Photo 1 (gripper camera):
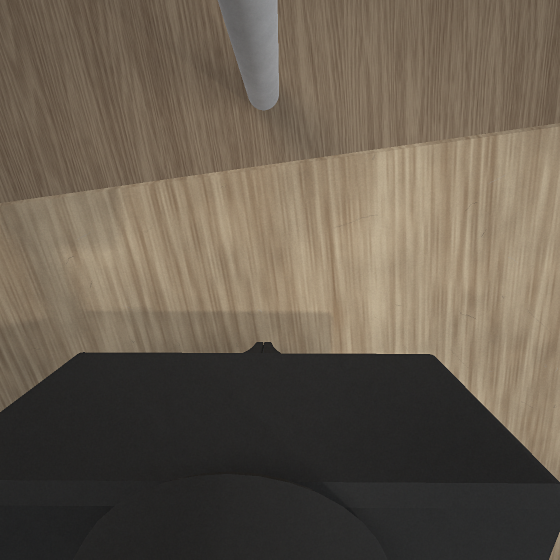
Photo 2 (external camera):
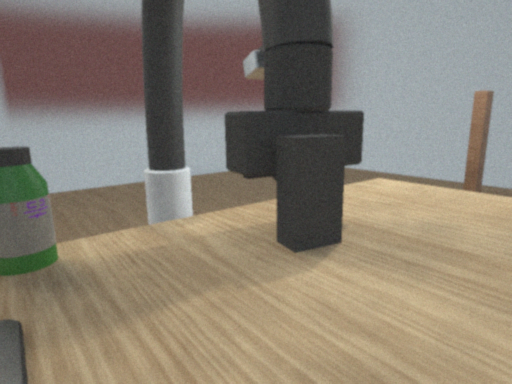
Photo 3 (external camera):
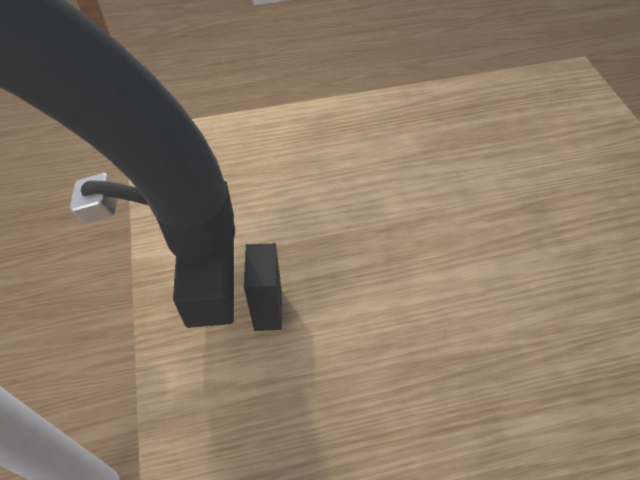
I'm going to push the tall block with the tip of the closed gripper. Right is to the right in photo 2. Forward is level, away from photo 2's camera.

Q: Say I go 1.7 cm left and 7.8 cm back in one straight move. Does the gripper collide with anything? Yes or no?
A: Yes
